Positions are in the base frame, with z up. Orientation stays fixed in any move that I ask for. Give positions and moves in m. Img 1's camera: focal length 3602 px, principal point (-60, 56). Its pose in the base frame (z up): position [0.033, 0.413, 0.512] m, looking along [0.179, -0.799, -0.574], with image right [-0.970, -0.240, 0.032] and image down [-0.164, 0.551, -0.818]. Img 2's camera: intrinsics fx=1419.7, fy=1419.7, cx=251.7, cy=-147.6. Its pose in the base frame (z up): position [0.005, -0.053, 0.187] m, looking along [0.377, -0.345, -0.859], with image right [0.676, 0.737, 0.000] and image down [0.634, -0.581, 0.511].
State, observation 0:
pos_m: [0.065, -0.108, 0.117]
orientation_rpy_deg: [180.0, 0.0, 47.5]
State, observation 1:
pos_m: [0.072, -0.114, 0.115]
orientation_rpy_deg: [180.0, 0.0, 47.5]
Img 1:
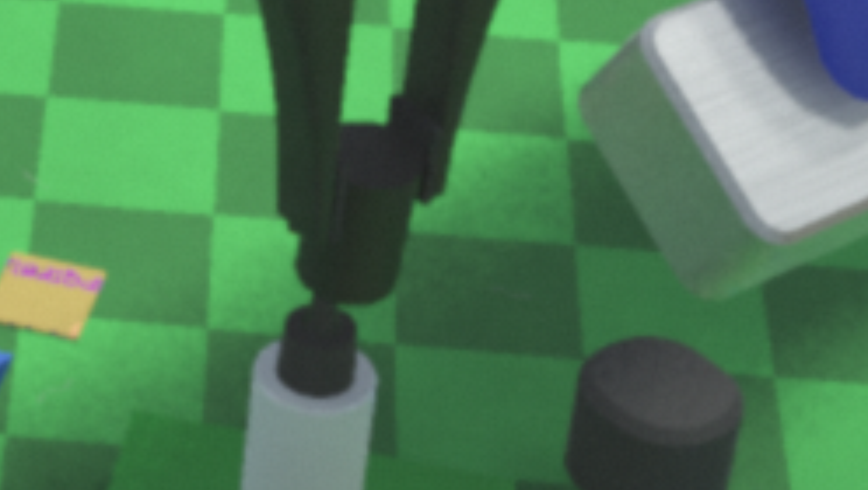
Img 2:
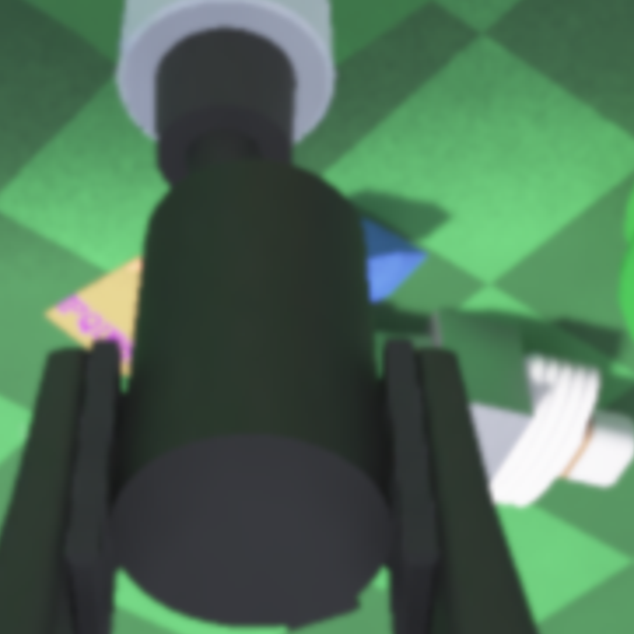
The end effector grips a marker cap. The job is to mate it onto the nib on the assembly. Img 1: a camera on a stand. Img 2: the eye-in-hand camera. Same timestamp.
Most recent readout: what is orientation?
[180.0, 0.0, 47.5]
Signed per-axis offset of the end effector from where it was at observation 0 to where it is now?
[0.007, -0.006, -0.002]
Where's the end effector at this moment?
[0.072, -0.114, 0.115]
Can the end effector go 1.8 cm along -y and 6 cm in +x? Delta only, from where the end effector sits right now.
[0.060, -0.018, 0.000]
